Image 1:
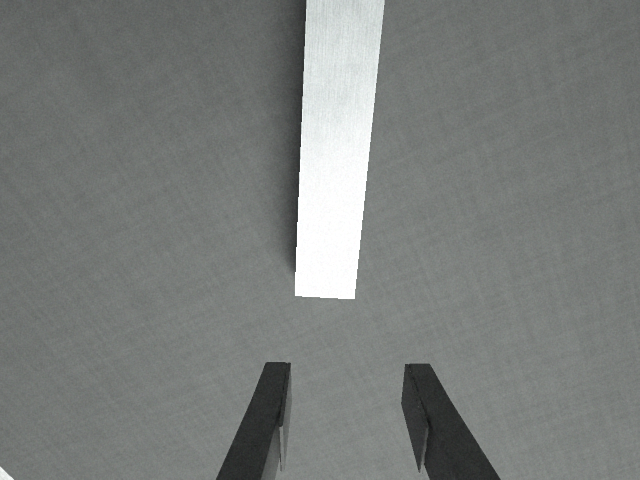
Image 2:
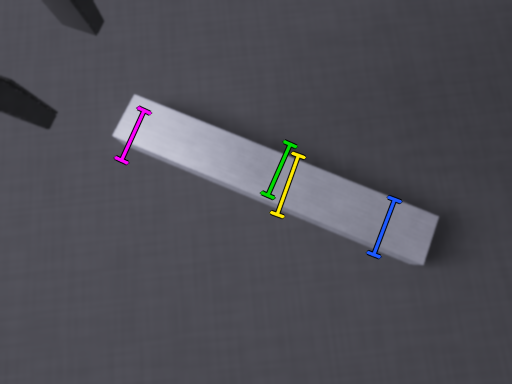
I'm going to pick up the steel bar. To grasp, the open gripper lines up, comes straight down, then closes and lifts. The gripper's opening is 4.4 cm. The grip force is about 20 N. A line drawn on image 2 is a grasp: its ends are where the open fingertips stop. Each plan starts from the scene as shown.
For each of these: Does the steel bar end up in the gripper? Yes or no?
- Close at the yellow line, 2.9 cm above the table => No
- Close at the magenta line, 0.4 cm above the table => No
